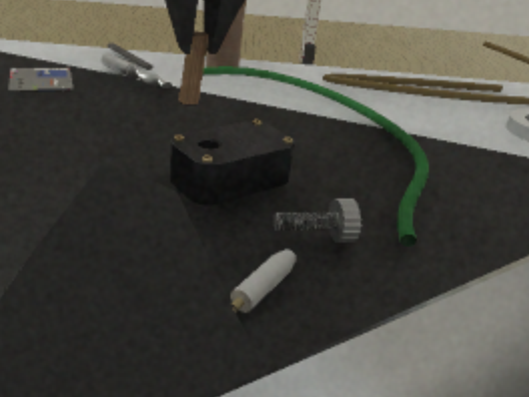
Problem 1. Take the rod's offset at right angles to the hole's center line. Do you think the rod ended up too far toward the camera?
No

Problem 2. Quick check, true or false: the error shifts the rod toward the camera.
False

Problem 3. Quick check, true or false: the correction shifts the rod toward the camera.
True

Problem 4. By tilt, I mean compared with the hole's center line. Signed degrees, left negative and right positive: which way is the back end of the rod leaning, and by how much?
+5°

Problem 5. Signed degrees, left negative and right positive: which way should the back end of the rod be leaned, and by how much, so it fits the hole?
-5°

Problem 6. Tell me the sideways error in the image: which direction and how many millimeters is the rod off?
Left, 12.2 mm

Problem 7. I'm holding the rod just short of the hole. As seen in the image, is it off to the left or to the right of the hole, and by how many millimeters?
To the left, 12.2 mm

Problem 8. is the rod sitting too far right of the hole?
no
